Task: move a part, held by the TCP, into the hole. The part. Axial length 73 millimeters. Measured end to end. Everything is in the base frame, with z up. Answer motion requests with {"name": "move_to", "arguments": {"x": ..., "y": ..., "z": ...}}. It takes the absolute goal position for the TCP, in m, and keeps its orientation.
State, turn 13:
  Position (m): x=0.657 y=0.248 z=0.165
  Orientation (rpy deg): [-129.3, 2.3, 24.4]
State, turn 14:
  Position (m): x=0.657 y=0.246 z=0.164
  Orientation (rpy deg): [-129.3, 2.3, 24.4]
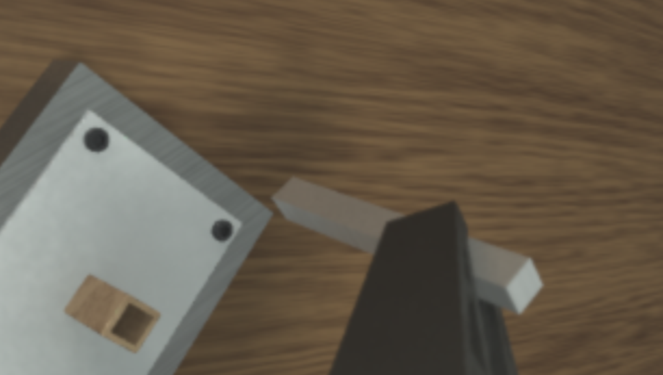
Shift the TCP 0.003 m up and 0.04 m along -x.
{"name": "move_to", "arguments": {"x": 0.617, "y": 0.246, "z": 0.167}}

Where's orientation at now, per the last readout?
[-129.3, 2.3, 24.4]

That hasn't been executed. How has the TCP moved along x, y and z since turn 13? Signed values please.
x=0.000 y=-0.002 z=-0.001

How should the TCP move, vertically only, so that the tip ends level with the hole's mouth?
{"name": "move_to", "arguments": {"x": 0.657, "y": 0.246, "z": 0.132}}
